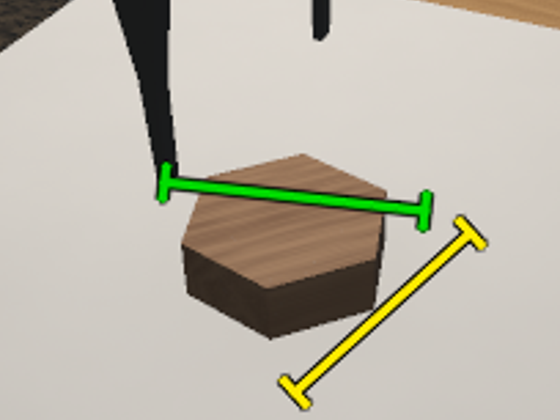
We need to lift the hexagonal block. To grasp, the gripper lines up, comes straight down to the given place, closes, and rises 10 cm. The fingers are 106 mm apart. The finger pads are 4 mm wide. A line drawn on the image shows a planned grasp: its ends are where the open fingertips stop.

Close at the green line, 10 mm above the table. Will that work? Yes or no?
No
